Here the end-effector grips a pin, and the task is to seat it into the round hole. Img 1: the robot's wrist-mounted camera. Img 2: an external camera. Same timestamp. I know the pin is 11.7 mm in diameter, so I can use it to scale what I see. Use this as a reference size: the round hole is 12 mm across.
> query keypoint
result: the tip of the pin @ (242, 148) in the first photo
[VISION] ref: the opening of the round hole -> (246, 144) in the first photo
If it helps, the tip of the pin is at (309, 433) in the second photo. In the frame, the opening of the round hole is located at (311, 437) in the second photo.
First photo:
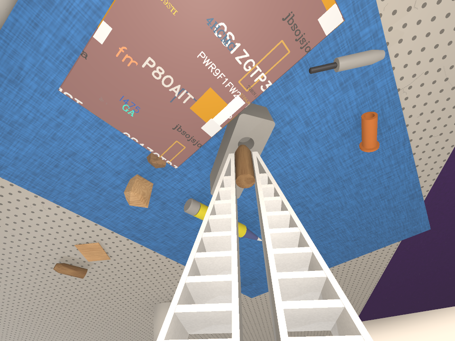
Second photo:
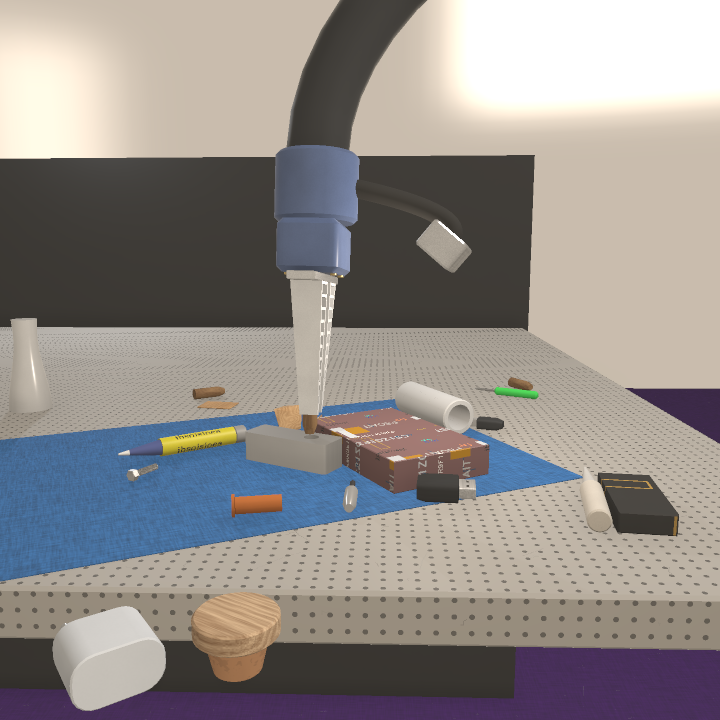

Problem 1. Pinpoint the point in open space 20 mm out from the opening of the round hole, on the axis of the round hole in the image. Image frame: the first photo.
(250, 160)

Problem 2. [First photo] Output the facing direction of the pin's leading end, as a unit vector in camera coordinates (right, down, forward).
[0.00, -0.63, 0.77]

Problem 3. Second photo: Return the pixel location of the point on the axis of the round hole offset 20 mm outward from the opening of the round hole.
(311, 412)

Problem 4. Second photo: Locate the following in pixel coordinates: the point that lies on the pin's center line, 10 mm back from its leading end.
(309, 420)

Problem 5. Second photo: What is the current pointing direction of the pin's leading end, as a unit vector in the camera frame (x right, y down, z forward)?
[-0.03, 1.00, 0.08]

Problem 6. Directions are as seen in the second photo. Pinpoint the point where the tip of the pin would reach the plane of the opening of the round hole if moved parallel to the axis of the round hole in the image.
(309, 435)

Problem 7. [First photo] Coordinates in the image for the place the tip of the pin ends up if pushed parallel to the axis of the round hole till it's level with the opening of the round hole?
(242, 147)

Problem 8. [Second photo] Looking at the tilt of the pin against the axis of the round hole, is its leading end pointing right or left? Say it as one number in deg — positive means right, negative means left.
-2

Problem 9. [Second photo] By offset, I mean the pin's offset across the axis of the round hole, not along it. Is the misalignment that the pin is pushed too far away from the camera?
Yes

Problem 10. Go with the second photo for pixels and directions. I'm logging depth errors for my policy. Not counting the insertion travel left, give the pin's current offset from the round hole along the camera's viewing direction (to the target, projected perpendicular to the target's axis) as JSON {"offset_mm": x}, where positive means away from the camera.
{"offset_mm": 3}

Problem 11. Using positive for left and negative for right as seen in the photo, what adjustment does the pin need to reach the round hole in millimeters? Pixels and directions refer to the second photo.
-1 mm

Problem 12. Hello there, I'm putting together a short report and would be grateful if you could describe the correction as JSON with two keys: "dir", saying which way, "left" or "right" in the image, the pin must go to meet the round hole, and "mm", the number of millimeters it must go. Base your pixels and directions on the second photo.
{"dir": "right", "mm": 1}

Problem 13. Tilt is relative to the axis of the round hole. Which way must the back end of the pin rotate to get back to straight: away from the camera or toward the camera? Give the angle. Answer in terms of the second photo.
Toward the camera, 5°

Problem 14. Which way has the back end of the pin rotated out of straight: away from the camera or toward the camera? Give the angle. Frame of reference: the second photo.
Away from the camera, 5°
